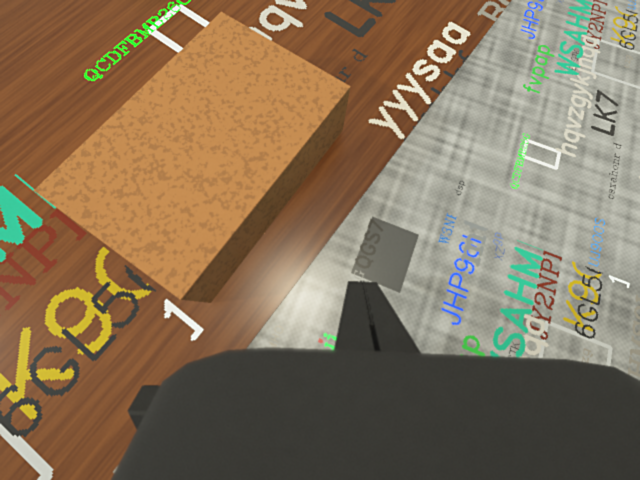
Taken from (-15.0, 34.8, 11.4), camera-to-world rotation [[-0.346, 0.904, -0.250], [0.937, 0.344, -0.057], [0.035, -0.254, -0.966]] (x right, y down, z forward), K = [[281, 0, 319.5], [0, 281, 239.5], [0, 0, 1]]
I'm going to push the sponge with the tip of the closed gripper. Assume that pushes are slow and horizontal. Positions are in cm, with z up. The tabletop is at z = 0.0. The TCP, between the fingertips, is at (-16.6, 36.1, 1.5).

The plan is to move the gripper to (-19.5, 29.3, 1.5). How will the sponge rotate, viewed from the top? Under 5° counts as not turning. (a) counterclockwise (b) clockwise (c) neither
c
